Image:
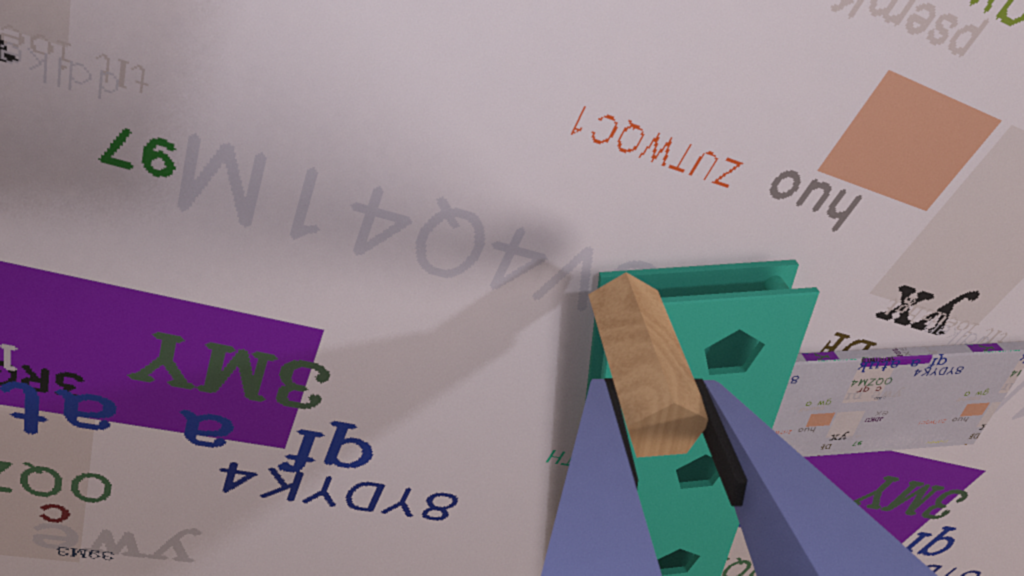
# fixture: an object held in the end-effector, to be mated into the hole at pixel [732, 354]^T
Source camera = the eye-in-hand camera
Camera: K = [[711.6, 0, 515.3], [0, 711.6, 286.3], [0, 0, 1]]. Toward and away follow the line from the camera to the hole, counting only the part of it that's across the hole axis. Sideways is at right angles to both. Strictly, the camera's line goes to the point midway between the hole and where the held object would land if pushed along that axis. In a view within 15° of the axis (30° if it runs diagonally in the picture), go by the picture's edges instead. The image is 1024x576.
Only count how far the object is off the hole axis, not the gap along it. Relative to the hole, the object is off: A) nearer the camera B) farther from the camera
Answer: A
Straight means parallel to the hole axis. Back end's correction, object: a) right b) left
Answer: a
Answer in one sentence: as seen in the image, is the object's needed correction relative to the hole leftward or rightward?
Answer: Its needed correction is rightward.
